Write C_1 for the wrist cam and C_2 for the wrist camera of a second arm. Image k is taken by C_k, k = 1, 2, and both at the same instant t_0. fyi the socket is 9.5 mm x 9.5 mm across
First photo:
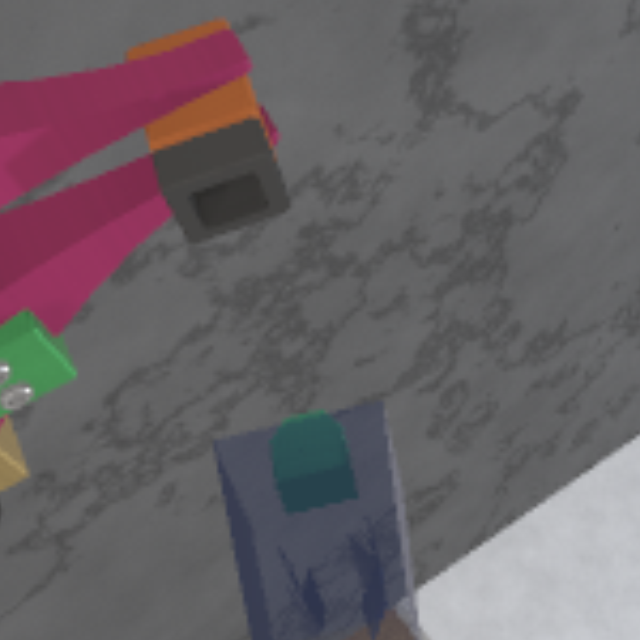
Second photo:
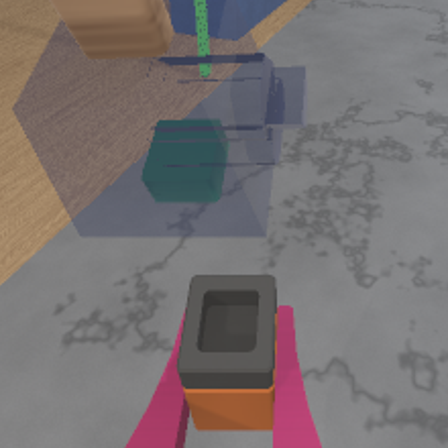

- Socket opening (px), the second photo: [229, 319]
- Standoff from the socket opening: 3.5 cm
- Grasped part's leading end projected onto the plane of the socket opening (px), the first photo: [236, 193]
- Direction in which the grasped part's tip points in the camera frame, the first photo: [-0.23, -0.71, 0.67]
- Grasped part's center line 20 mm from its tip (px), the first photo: [333, 589]

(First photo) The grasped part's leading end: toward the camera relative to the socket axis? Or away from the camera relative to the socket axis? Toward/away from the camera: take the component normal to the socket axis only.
Toward

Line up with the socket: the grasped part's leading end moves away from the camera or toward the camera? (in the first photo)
Away
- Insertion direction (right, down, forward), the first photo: [-0.35, -0.76, 0.56]

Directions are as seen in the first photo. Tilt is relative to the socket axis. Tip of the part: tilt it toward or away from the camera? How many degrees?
Toward, 7°

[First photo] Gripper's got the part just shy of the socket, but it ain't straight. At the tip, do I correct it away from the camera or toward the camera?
Toward

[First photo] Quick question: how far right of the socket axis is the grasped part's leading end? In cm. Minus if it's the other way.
+0.1

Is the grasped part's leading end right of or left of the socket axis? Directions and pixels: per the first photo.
Right
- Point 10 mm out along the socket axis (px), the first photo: [247, 262]
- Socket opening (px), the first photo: [229, 201]

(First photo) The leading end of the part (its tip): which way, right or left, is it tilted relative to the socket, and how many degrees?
Right, 7°

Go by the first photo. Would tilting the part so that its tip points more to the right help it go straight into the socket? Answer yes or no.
no
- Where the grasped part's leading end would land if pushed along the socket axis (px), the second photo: [221, 310]

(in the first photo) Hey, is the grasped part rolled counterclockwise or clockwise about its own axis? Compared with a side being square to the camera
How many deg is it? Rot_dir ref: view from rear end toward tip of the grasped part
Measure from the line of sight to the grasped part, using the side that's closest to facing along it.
Hard to tell from this view: somewhere between 4° clockwise and 24° counterclockwise. I'd look again from closer, or from another side.

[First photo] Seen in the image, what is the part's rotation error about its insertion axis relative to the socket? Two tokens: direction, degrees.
clockwise 4
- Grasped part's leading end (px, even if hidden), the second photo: [199, 184]
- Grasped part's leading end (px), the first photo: [307, 423]
